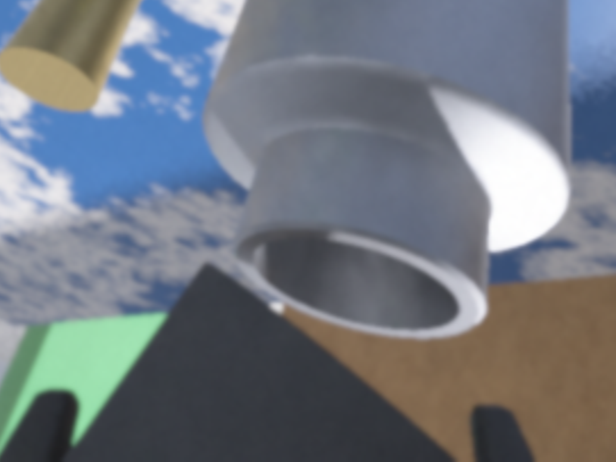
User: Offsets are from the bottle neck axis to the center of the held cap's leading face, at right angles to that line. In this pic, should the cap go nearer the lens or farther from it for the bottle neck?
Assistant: Farther
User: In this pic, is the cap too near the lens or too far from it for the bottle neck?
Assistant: Too near
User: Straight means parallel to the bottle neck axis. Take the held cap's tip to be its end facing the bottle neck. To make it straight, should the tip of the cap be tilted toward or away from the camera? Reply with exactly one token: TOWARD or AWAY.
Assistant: AWAY
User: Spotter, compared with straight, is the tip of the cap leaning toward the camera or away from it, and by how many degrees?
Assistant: Toward the camera, 11.2°
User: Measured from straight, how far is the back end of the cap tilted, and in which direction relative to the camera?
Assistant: 11.2°, away from the camera
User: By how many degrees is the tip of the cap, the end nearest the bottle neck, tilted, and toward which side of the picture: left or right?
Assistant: 21.5° to the right
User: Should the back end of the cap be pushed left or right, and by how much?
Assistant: Right, 21.5°
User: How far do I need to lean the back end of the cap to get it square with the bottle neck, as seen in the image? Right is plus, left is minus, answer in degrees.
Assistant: 21.5°
